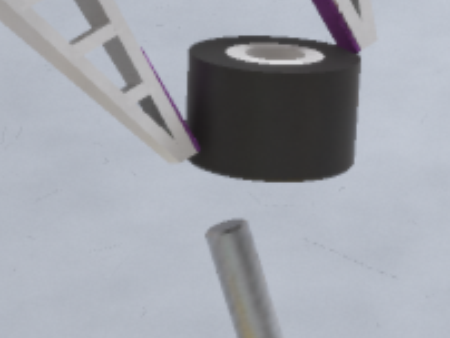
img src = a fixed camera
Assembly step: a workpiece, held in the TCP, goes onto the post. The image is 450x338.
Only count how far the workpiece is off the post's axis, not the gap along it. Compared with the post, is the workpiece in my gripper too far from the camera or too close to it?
It's too close to the camera.
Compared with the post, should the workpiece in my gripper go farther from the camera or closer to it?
It should go farther from the camera.
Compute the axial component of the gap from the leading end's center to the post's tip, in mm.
10.9 mm
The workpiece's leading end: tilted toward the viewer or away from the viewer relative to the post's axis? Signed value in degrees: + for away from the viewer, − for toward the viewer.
4.6
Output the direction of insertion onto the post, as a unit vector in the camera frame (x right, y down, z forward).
[0.29, 0.93, 0.22]
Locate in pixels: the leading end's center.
(268, 160)
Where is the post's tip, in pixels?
(225, 225)
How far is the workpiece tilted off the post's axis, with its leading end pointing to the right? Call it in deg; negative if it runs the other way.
-19.3
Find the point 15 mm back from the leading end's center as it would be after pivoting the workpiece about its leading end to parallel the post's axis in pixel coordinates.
(247, 89)
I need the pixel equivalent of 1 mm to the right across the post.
5.0
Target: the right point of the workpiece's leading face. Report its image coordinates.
(353, 163)
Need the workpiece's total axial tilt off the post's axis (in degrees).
19.8°
